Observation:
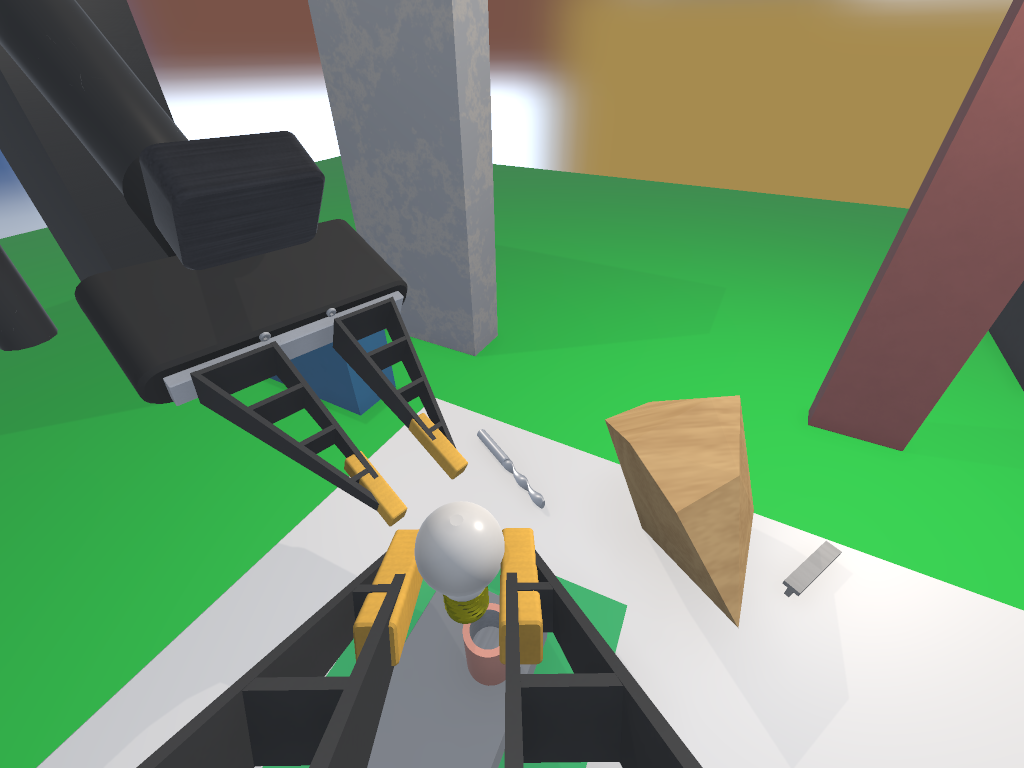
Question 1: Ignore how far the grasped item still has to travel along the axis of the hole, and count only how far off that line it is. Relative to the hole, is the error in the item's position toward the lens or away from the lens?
Toward the lens
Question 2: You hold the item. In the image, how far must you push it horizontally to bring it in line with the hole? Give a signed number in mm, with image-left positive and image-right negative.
-5.6 mm
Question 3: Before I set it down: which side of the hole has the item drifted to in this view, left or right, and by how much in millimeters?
Left, 5.6 millimeters
